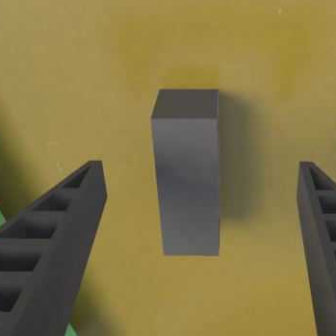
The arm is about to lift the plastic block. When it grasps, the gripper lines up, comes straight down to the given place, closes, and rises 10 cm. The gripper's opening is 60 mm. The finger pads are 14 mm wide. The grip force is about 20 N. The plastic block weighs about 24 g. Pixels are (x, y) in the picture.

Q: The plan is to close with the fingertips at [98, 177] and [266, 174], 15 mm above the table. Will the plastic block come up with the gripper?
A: Yes
